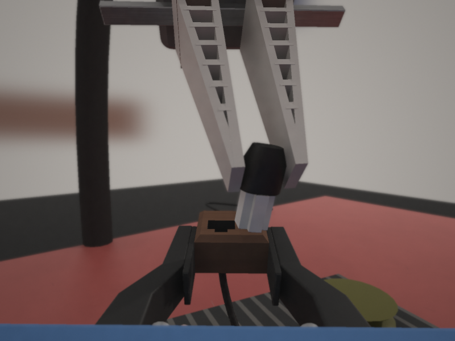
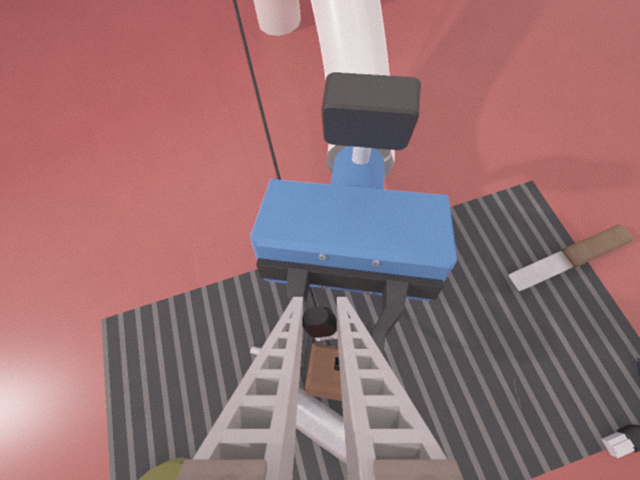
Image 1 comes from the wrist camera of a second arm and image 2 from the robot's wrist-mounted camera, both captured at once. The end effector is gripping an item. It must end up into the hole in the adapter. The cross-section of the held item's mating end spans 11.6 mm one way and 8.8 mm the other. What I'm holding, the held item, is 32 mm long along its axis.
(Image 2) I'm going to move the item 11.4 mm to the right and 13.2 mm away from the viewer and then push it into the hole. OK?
No. That move goes the wrong way. Swing the item's tail end 10° to the right and 7° away from the viewer, pivoting on its leading end. Twist it 12° clockwise, as seen from its tail end. Move the item 11.4 mm to the right and 13.2 mm toward the viewer. Then push it straight in.
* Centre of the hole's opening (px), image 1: (221, 224)
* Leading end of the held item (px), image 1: (250, 225)
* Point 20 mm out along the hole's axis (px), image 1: (221, 183)
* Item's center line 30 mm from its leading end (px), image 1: (266, 151)
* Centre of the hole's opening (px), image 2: (345, 365)
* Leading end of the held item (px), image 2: (327, 333)
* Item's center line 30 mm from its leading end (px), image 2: (316, 317)
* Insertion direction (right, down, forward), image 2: [0.01, 0.60, 0.80]
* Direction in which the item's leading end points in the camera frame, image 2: [0.19, 0.51, 0.84]
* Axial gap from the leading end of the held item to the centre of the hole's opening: 7.9 mm
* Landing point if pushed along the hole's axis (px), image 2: (327, 338)
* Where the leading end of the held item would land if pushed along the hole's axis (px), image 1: (249, 242)
